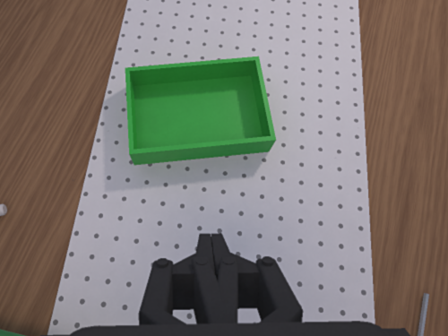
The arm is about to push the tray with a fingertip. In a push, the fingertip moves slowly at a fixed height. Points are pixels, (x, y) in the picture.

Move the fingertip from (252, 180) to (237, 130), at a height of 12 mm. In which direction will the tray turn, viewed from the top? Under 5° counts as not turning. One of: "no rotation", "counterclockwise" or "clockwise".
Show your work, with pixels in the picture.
In the picture, it goes mostly up.
The center of mass is at (197, 112).
The push's line passes right of the center of mass.
Pushing up, right of the center of mass, turns it counterclockwise.
Answer: counterclockwise
